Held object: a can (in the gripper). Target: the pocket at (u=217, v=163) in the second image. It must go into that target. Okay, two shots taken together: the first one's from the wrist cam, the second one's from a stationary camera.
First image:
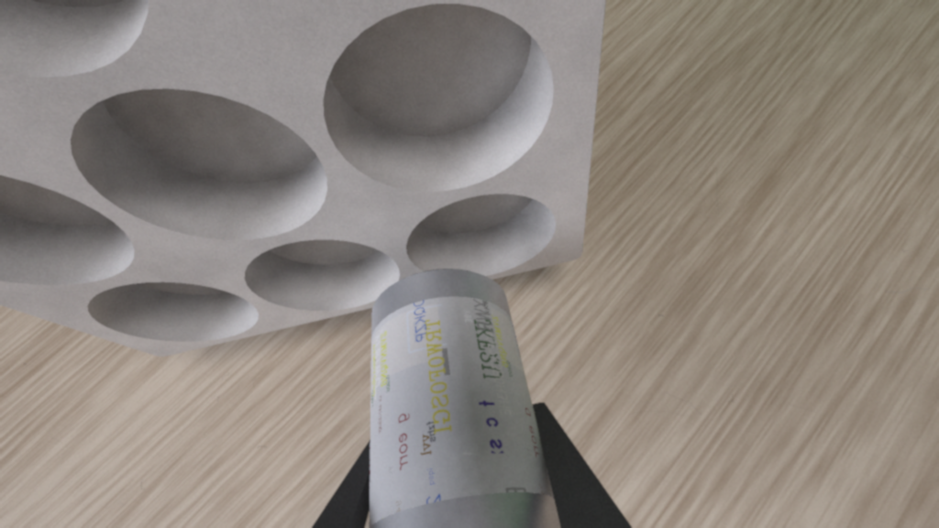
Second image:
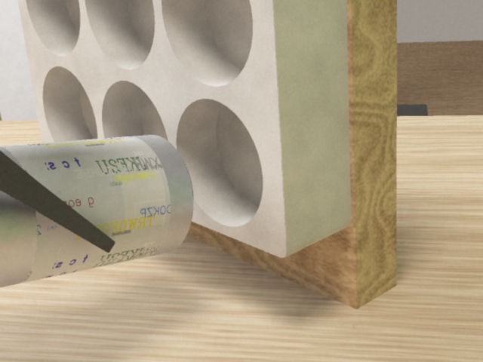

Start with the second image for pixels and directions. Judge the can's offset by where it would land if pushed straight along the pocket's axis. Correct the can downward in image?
No

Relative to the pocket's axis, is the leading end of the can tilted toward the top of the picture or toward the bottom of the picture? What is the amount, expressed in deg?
Down, 10°

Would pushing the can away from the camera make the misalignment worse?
Yes

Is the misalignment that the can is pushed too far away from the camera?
Yes

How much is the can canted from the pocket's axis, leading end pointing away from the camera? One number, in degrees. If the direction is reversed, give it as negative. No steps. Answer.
5

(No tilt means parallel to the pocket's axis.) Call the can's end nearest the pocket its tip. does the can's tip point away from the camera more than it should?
yes
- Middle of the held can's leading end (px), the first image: [440, 308]
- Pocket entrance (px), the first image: [481, 242]
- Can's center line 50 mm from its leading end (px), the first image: [453, 424]
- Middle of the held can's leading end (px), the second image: [158, 193]
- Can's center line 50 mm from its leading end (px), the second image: [67, 206]
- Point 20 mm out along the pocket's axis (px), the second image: [183, 175]
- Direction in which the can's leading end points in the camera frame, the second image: [0.73, -0.10, 0.67]
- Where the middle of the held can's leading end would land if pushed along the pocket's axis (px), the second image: [188, 183]
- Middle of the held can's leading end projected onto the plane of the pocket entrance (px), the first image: [435, 271]
